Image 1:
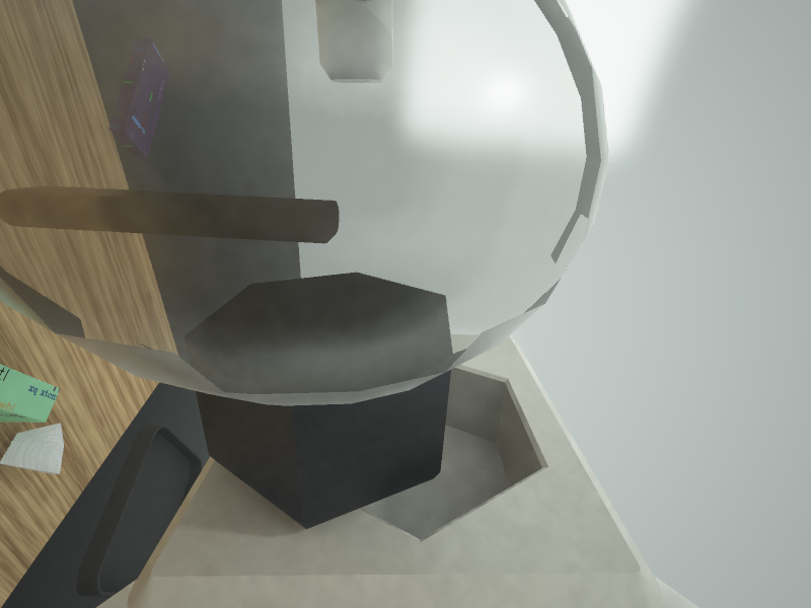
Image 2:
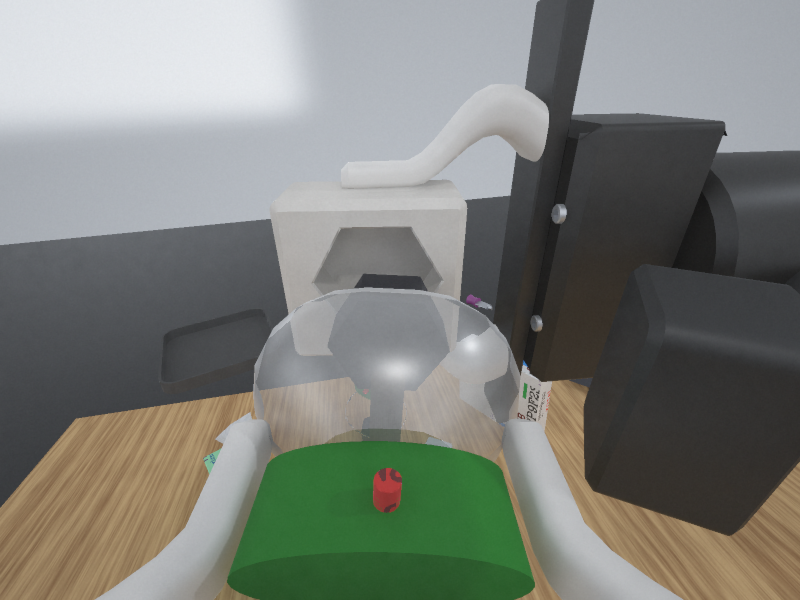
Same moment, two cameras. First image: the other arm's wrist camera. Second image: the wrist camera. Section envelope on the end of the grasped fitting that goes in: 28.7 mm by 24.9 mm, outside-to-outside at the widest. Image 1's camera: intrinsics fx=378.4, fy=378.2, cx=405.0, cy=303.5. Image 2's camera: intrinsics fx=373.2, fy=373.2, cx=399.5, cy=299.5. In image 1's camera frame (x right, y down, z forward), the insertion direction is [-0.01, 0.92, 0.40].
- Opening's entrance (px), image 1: (413, 415)
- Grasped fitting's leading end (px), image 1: (338, 427)
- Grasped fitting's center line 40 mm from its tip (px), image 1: (325, 51)
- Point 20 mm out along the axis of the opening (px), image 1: (417, 273)
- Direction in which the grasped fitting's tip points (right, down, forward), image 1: [-0.04, 0.92, 0.39]
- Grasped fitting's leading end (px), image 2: (389, 314)
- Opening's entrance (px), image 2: (377, 282)
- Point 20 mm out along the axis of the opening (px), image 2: (374, 325)
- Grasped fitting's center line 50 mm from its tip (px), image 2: (385, 480)
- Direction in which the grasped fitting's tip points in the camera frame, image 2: [-0.01, -0.47, 0.88]
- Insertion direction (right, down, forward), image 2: [-0.02, -0.50, 0.87]
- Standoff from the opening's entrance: 0.6 mm
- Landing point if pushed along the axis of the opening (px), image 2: (389, 313)
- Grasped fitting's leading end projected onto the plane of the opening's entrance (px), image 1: (338, 431)
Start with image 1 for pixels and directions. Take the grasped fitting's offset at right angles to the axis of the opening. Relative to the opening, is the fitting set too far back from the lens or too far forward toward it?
Too far forward toward the lens, 2.2 mm.
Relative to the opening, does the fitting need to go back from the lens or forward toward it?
Back from the lens, 2.2 mm.
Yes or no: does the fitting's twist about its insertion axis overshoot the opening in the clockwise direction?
Yes
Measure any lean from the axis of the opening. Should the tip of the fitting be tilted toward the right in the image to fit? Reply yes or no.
yes
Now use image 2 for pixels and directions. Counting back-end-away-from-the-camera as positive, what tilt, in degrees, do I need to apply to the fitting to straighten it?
2 degrees
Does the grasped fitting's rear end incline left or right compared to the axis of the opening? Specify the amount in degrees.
Left, 1°
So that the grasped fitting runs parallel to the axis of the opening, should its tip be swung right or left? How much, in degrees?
Left, 1°
